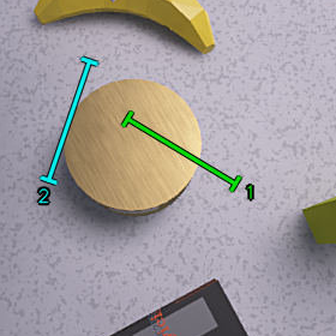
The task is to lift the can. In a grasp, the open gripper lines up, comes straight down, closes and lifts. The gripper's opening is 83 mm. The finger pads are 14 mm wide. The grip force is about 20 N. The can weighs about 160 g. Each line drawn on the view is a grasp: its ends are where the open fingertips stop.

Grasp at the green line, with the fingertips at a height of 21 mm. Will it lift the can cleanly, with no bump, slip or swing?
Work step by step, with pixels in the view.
Open fingertips: (127, 118) and (235, 183)
Way in: a finger hits the can at (123, 96).
Answer: No
